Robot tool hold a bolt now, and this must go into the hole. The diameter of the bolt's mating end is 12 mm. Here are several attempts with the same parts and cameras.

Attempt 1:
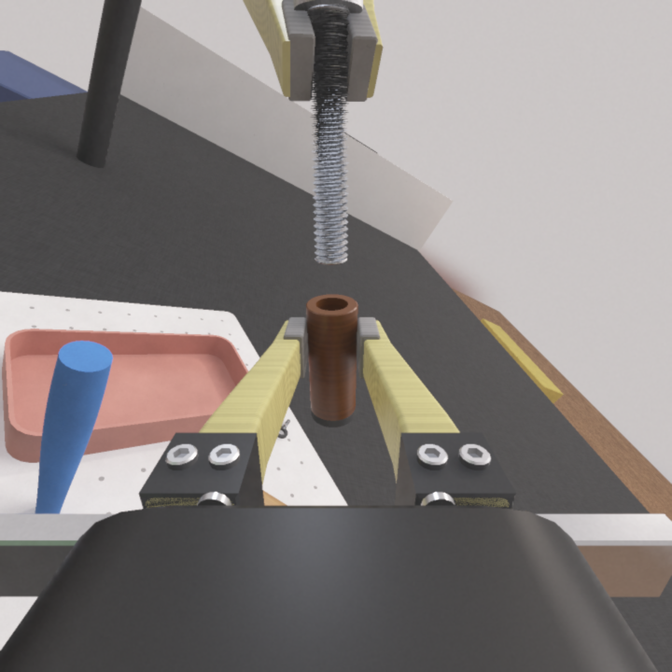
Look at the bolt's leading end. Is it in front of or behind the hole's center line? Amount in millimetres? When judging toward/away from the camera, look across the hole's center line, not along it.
0 mm
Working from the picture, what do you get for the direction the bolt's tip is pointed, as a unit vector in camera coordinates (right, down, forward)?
[0.01, 0.88, 0.48]

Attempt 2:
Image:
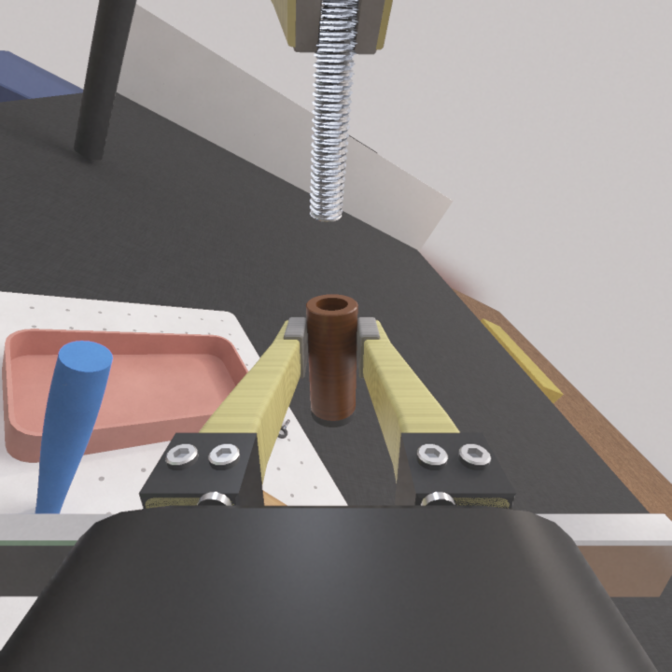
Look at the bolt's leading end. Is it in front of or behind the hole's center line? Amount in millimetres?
behind, 10 mm
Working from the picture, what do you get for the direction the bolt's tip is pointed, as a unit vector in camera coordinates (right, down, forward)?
[-0.07, 0.72, 0.69]

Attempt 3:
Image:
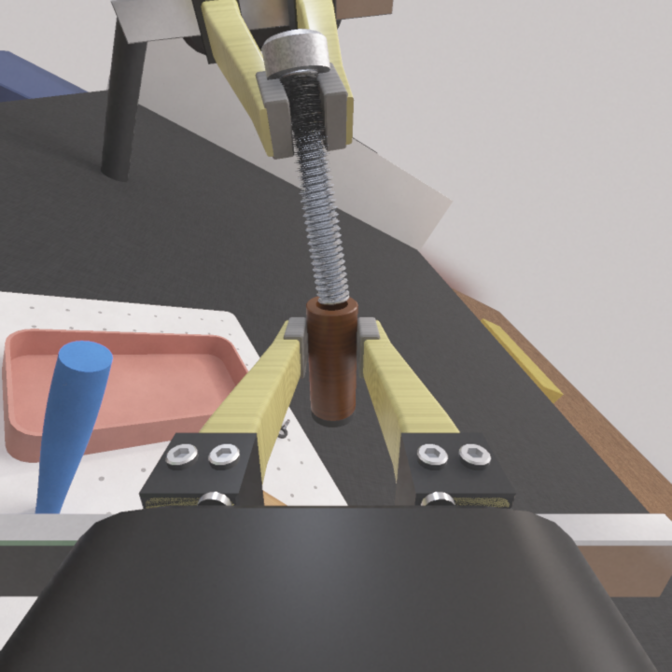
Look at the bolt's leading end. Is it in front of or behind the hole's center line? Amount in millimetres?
in front, 4 mm
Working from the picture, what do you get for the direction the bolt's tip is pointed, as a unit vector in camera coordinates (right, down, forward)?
[0.14, 0.90, 0.42]

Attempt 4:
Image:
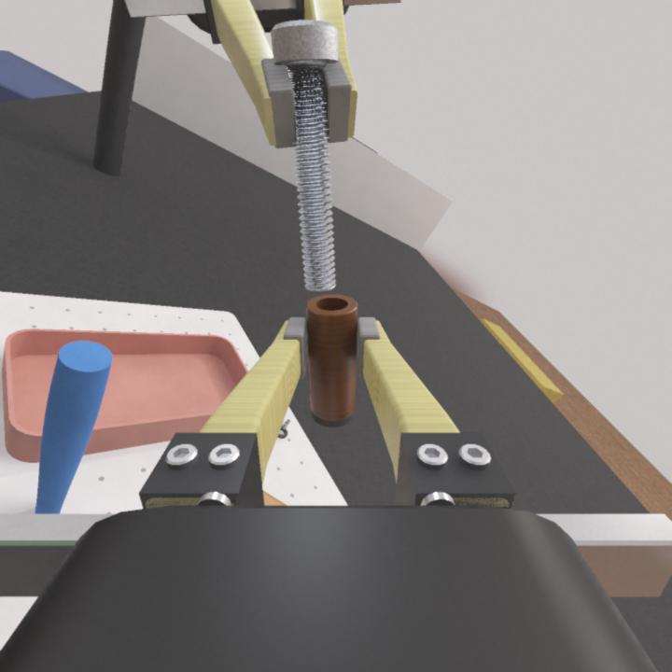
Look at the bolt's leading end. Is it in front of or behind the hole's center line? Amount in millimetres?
behind, 3 mm
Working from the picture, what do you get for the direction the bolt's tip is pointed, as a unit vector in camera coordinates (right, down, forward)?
[0.04, 0.86, 0.52]

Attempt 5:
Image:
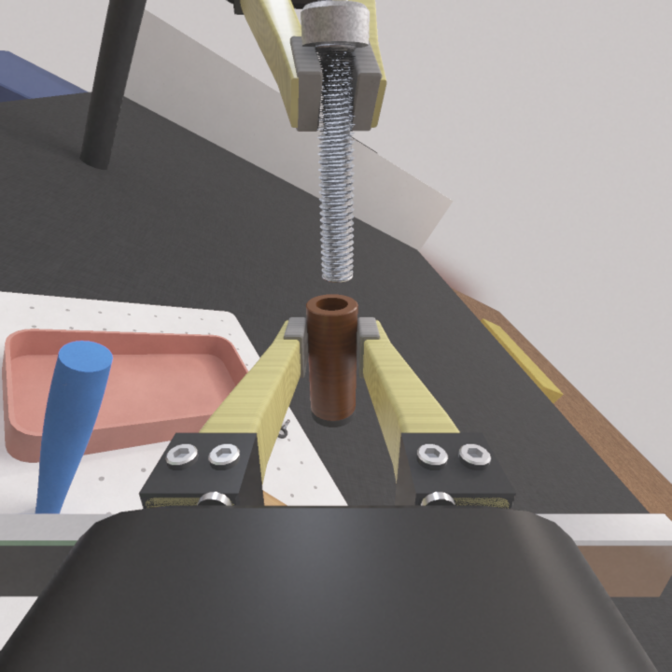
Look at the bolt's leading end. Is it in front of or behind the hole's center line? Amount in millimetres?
behind, 4 mm
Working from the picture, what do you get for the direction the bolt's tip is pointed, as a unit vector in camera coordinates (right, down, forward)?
[0.01, 0.84, 0.54]

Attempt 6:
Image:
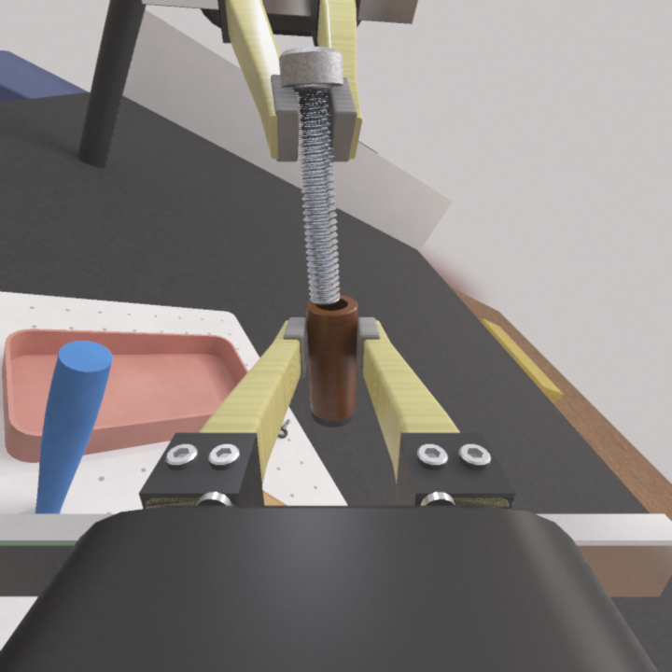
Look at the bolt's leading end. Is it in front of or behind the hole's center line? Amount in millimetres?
behind, 4 mm
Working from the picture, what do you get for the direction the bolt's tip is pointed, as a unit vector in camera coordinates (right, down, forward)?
[0.04, 0.87, 0.49]

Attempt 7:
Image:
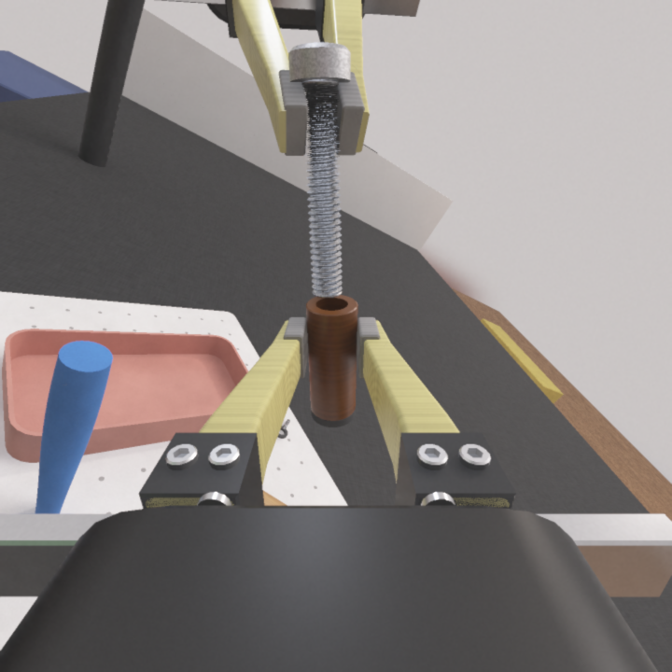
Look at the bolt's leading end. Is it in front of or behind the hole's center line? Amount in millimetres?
behind, 6 mm
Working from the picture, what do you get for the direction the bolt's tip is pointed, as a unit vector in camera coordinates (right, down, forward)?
[0.02, 0.88, 0.47]

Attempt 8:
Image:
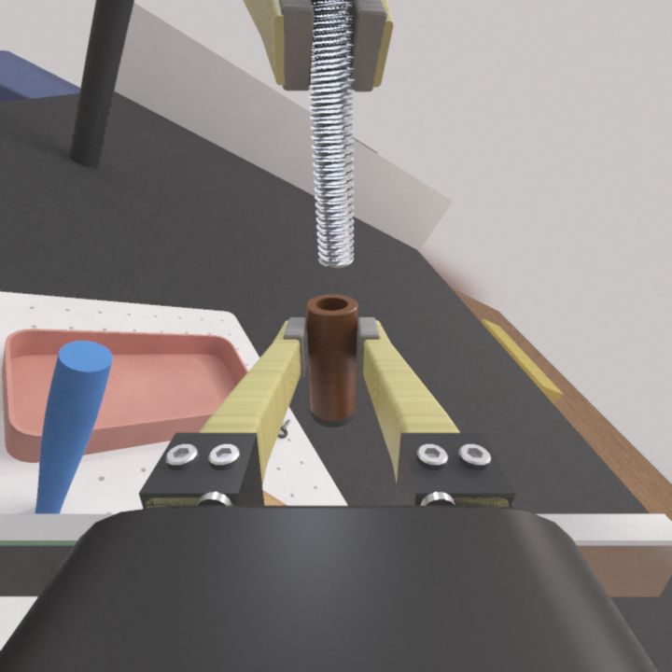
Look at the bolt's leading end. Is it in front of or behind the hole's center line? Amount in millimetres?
in front, 8 mm
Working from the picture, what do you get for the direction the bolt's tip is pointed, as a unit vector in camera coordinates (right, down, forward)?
[0.03, 0.77, 0.64]
